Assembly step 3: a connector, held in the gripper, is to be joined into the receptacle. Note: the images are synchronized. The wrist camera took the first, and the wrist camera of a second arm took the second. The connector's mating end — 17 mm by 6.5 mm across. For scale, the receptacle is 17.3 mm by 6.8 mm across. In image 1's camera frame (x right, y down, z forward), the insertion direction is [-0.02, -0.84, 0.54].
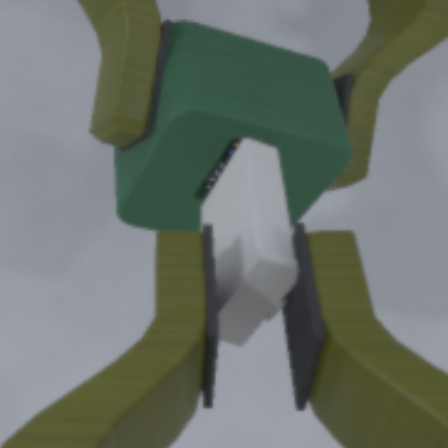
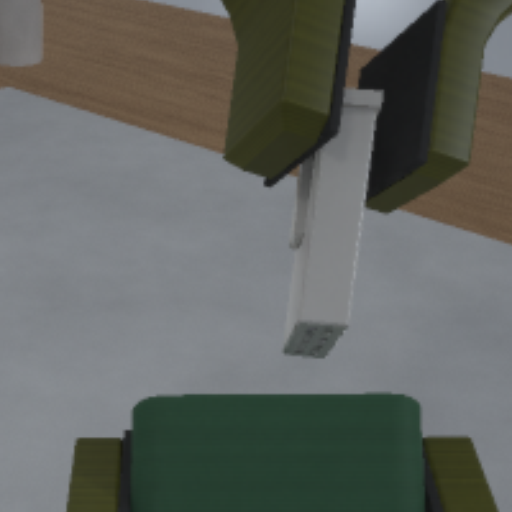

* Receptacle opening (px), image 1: (227, 173)
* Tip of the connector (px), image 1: (237, 179)
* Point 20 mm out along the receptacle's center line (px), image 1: (240, 256)
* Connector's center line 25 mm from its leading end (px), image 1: (248, 282)
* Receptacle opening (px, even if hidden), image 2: (283, 421)
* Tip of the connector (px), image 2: (312, 341)
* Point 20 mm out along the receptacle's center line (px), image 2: (281, 291)
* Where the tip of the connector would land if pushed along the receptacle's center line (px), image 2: (314, 405)
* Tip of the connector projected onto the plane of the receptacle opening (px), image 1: (231, 142)

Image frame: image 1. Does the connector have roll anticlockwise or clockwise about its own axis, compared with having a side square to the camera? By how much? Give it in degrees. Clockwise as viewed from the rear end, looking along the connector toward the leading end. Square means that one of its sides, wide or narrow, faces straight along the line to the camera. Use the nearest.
Clockwise, 32 degrees

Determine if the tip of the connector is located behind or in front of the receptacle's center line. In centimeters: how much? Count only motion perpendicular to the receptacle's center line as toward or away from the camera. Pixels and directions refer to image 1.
In front, 0.79 cm

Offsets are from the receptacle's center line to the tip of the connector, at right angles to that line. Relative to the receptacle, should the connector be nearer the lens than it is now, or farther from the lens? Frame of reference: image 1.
Farther

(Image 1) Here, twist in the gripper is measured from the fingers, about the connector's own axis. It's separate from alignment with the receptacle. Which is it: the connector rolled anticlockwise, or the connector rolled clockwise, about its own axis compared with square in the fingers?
Clockwise

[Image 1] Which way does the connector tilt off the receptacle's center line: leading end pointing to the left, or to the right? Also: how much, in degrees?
Right, 2 degrees

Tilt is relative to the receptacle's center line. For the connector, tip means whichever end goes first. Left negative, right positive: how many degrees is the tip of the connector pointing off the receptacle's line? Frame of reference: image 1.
2°

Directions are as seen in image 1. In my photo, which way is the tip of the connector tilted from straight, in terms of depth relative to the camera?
Away from the camera

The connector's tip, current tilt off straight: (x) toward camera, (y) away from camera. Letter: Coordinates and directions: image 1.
y
